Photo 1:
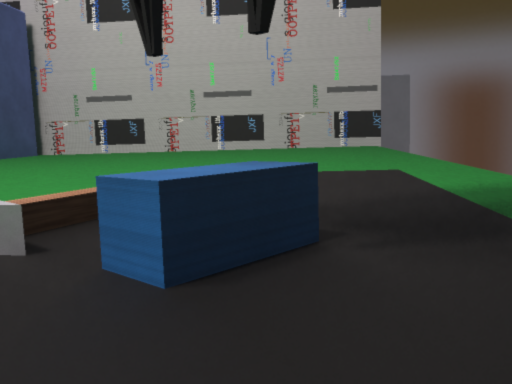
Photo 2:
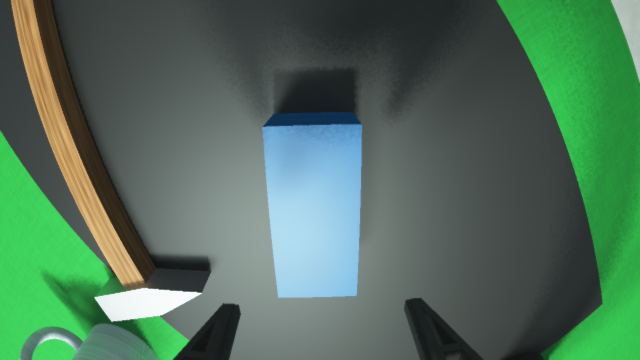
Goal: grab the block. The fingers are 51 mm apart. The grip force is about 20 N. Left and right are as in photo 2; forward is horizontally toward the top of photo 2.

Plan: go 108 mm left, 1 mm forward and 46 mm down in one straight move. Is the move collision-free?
Yes
